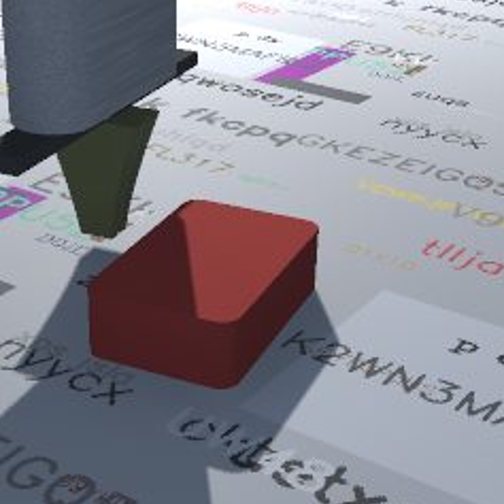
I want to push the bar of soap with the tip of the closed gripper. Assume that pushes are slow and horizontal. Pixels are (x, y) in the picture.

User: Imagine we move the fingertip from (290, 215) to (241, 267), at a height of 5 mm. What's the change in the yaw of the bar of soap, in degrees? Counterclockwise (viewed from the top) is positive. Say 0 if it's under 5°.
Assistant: 0
